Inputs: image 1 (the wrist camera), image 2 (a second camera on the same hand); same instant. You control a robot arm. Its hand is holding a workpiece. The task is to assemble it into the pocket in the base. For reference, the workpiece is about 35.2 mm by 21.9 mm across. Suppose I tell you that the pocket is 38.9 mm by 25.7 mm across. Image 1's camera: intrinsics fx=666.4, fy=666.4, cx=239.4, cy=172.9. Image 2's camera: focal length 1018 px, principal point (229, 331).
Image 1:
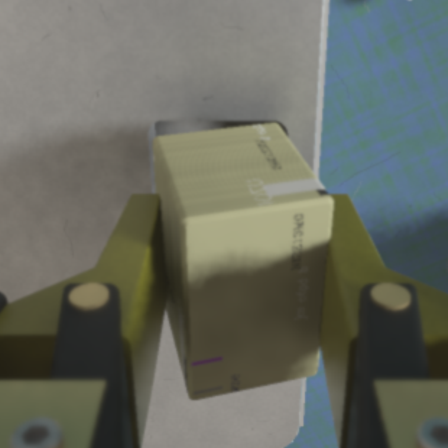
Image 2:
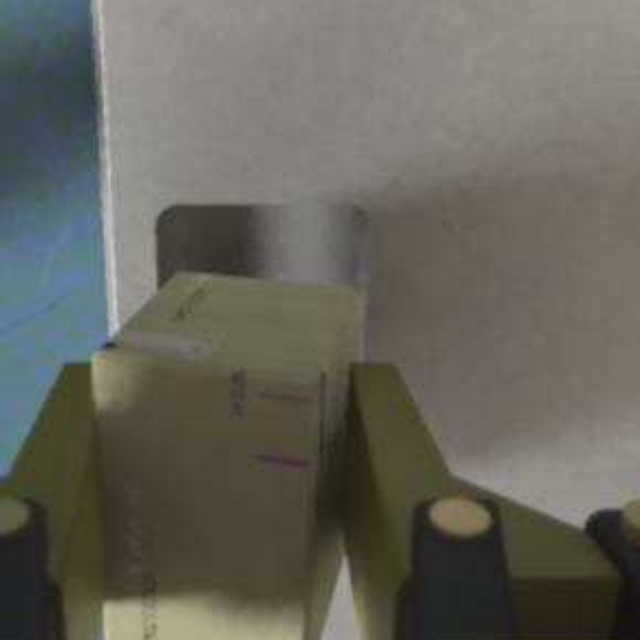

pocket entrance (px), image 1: (219, 212)
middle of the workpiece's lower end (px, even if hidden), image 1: (217, 215)
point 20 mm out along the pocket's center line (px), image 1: (216, 273)
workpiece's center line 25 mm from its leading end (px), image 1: (256, 305)
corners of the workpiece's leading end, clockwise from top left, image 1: (155, 138), (274, 124), (269, 279), (165, 296)
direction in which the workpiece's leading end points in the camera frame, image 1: [-0.26, -0.49, 0.83]
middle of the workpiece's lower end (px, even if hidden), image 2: (263, 417)
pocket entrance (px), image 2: (261, 353)
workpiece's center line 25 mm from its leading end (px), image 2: (203, 527)
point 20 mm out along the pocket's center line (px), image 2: (266, 435)
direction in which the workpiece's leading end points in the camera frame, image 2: [0.26, -0.36, 0.90]
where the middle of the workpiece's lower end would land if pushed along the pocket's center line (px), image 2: (261, 384)
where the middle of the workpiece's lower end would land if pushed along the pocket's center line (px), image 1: (218, 192)
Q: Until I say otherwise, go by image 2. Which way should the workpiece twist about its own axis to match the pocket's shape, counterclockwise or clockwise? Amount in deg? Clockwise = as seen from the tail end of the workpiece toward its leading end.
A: 0 degrees
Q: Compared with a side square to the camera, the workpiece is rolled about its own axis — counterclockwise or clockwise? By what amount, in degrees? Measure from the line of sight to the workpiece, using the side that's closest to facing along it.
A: counterclockwise, 24 degrees
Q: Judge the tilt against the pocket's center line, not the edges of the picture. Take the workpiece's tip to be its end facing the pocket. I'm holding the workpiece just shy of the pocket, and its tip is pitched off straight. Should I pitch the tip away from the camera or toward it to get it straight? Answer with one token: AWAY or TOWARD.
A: TOWARD
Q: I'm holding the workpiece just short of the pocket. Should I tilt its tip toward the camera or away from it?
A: Toward the camera.
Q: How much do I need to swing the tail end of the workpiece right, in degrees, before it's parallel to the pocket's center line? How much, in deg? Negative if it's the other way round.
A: 15
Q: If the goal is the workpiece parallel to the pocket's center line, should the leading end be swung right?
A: no
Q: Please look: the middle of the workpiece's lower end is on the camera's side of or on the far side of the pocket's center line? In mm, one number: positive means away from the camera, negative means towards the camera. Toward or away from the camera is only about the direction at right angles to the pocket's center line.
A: 4
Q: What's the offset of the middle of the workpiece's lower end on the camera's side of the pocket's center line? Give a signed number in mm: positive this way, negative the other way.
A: -4
